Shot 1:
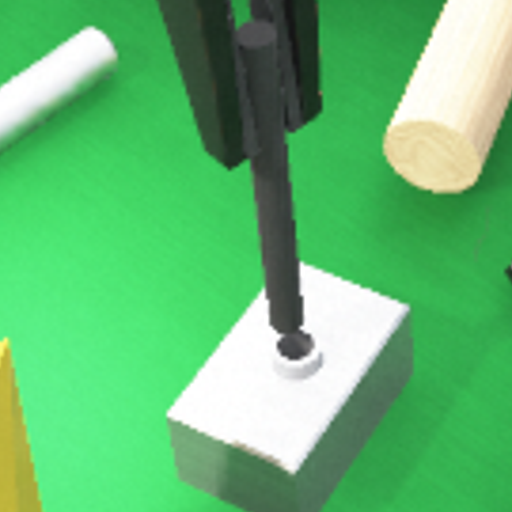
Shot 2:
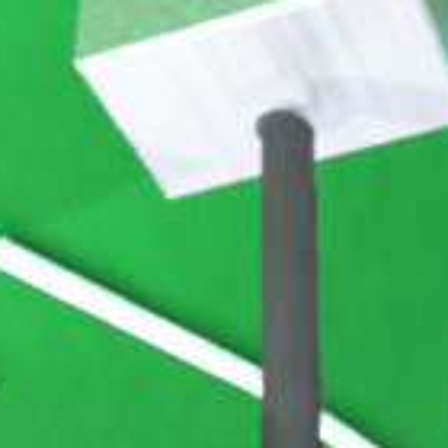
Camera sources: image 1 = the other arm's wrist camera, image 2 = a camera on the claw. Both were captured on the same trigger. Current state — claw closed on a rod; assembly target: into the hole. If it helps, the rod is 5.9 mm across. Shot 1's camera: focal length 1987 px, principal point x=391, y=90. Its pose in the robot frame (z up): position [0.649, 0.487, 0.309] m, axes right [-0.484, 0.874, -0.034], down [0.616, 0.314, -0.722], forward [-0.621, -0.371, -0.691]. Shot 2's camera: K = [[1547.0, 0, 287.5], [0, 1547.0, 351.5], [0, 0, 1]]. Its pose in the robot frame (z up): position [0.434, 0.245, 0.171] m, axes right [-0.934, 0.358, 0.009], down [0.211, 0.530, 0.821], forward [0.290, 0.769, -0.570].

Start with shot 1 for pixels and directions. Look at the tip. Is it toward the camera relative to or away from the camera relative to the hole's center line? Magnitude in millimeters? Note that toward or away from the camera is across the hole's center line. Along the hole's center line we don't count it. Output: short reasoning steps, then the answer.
Shot 1: tip at x=287, y=320, hole at x=295, y=345
Shot 2: tip at x=287, y=134, hole at x=282, y=128
Let g be the gap along the axis, d the offset away from shot 1's camera, and s the offset to the right in shot 1
s ≈ -1.0 mm
In shot 1 it looks 4.1 mm out along the axis: 0.63 g + 0.77 d = 4.1
In shot 2 it looks 0.6 mm out along the axis: 0.73 g - 0.57 d + 0.37 s = 0.6
Solving: g = 3.3 mm, d = 2.6 mm
So: Away, 2.6 mm

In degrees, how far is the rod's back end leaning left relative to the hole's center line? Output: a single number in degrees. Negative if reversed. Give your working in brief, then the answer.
Tip at x=287, y=320
50 mm back along its center line: x=263, y=102
If it were straight, that would be at x=263, y=102
The difference has a component of 0.0 px right
At about 6.81 px/mm, that's 0.0 / 6.81 = 0.0 mm
Its back end leans asin(0.0 / 50) = 0° that way
So: 0

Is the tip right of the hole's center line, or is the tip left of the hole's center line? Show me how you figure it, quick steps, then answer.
Tip at x=287, y=320, hole at x=295, y=345
Gap along the axis ≈ 3.4 mm
Pushed straight in, it lands at x=288, y=333
Its miss has a component of 5.9 px left
Scale that way ≈ 6.07 px/mm
Offset = 5.9 / 6.07 = 1.0 mm
So: Left

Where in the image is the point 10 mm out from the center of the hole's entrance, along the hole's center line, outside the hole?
x=291, y=305

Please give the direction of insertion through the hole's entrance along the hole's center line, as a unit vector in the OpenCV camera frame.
[0.03, 0.72, 0.69]

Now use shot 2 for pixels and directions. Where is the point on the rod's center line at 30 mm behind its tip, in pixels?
x=290, y=362

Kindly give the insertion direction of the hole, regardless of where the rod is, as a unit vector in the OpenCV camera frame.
[-0.01, -0.82, 0.57]

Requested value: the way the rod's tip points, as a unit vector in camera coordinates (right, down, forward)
[-0.01, -0.82, 0.57]

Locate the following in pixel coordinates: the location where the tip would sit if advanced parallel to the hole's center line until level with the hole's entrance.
x=287, y=111
